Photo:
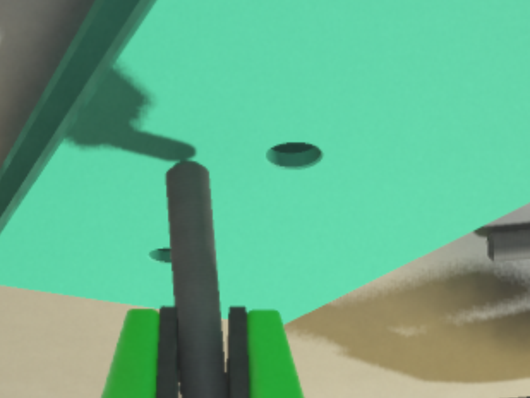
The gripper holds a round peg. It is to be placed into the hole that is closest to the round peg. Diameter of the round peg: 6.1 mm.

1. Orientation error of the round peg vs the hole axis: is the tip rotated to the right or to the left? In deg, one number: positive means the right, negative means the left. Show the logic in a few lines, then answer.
Tip at (186, 167)
30 mm back along its center line: (202, 376)
If it were straight, that would be at (184, 376)
The difference has a component of 18.5 px to the right
At about 7.65 px/mm, that's 18.5 / 7.65 = 2.4 mm
Its tail end leans asin(2.4 / 30) = 5° that way, so its tip points to the left
Answer: -5
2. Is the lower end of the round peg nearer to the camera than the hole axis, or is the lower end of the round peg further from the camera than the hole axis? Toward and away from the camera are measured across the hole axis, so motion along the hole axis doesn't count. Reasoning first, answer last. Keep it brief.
Tip at (186, 167), hole at (293, 156)
Gap along the axis ≈ 2.0 mm
Pushed straight in, it lands at (186, 154)
Its miss has a component of 3.9 px nearer to the camera
Scale that way ≈ 3.4 px/mm
Offset = 3.9 / 3.4 = 1.1 mm
Answer: Nearer
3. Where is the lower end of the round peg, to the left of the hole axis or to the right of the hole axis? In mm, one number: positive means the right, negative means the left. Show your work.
Tip at (186, 167), hole at (293, 156)
Gap along the axis ≈ 2.0 mm
Pushed straight in, it lands at (186, 154)
Its miss has a component of 106.4 px to the left
Scale that way ≈ 7.14 px/mm
Offset = 106.4 / 7.14 = 14.9 mm
Answer: -14.9
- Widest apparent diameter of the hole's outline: 55 px
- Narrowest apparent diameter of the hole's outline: 26 px
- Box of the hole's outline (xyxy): [266, 143, 320, 169]
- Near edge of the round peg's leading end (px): (185, 160)
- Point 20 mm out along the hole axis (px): (296, 291)
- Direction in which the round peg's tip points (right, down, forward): [-0.07, -0.96, 0.26]
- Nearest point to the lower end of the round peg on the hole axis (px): (293, 169)
